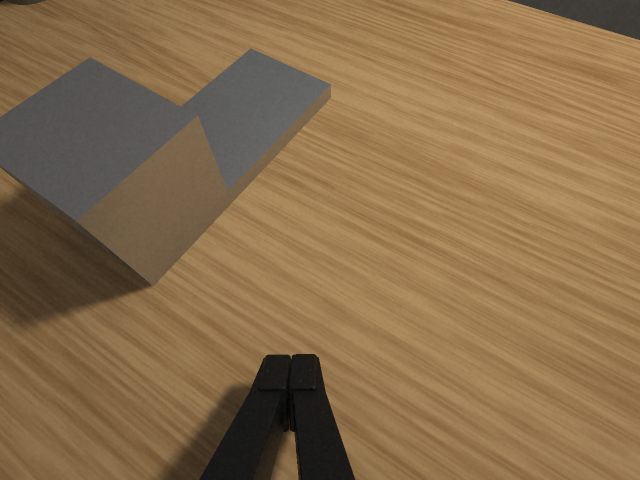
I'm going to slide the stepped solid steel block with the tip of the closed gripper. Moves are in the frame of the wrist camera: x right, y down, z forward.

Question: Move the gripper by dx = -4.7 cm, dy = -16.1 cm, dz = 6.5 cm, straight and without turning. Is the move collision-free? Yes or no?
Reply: No

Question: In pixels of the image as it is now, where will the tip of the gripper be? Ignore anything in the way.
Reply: (212, 17)

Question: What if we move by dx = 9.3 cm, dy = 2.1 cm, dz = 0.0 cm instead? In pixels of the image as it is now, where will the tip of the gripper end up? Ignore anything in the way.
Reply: (567, 436)

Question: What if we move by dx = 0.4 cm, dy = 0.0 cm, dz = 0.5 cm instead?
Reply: (304, 369)

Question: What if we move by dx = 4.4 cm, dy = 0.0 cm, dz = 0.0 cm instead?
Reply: (423, 374)

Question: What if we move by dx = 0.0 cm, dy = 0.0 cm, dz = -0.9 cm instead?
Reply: (289, 386)

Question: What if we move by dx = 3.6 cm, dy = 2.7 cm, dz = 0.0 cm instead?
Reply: (398, 453)

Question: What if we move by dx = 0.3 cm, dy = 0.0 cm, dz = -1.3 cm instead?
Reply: (297, 390)
